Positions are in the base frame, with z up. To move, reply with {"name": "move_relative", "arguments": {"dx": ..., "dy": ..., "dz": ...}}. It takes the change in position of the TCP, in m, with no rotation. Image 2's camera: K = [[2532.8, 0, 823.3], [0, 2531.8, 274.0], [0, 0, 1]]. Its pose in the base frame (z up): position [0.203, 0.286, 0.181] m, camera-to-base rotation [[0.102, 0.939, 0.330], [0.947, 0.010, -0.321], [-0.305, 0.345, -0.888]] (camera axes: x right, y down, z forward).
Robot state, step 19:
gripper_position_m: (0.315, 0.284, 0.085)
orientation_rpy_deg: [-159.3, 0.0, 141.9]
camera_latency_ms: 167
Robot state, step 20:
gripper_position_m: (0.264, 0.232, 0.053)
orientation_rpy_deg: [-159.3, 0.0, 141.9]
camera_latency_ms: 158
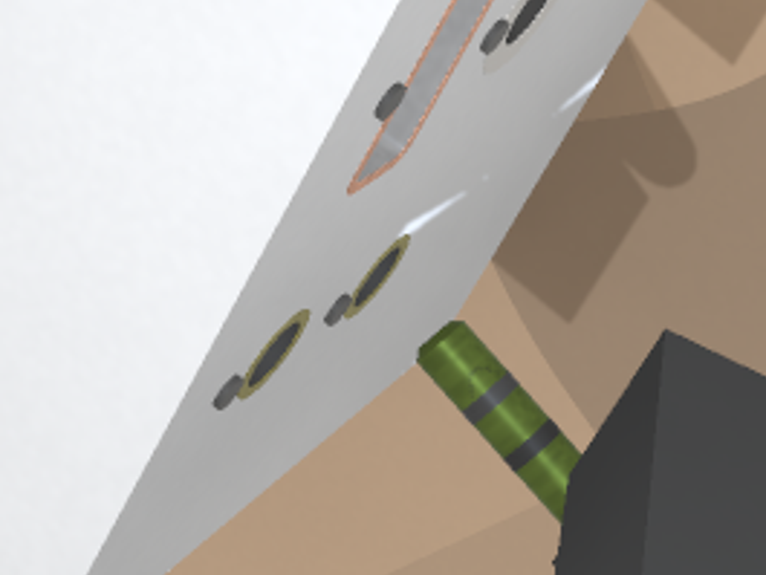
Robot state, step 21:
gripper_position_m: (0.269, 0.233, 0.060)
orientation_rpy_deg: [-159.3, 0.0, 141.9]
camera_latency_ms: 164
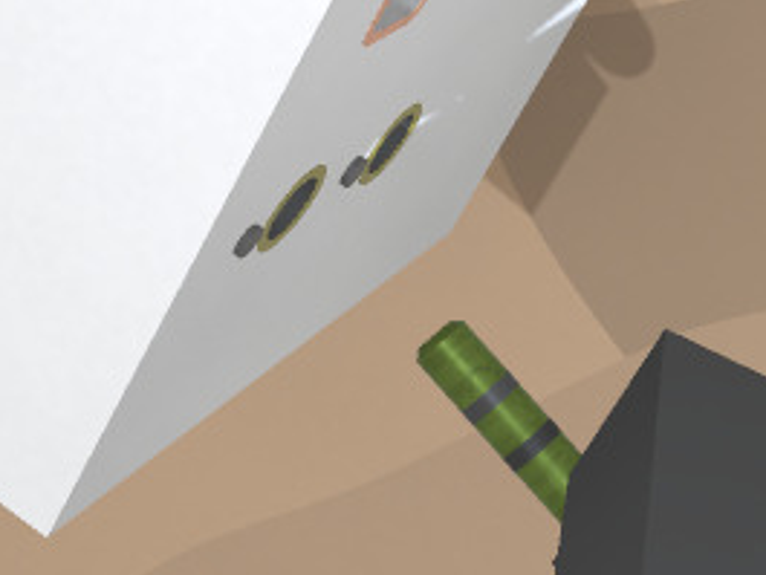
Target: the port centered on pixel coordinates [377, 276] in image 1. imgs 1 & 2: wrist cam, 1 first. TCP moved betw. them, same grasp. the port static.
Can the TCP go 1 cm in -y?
{"name": "move_relative", "arguments": {"dx": 0.000, "dy": -0.010, "dz": 0.000}}
